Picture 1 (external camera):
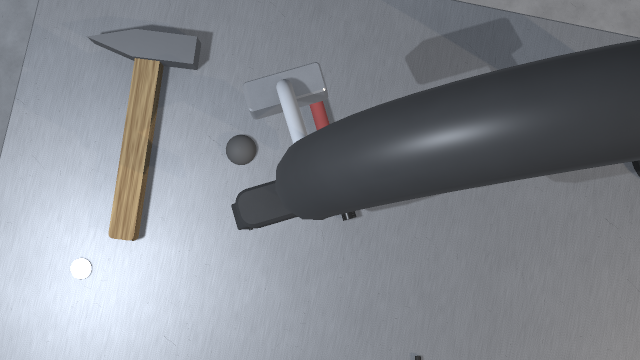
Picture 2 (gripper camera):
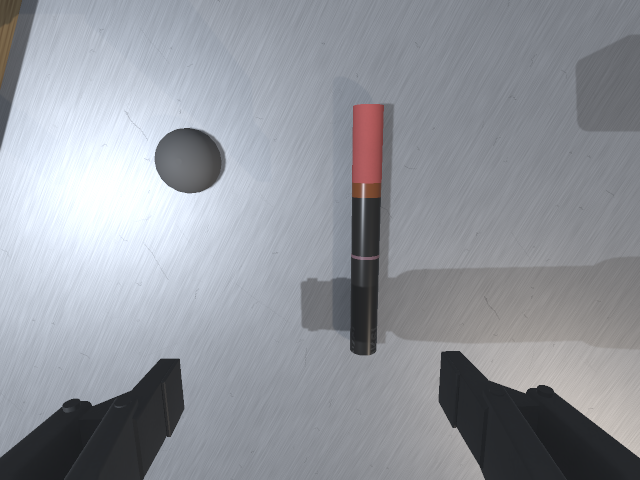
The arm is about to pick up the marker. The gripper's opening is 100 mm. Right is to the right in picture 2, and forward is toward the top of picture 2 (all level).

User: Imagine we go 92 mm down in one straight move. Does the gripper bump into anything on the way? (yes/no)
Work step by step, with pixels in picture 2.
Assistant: Path of the gripper's tip: (312, 380) to (310, 296)
Height above the table: 85 mm to -7 mm
After 86 mm, a finger hits the table at (393, 314).
Answer: yes
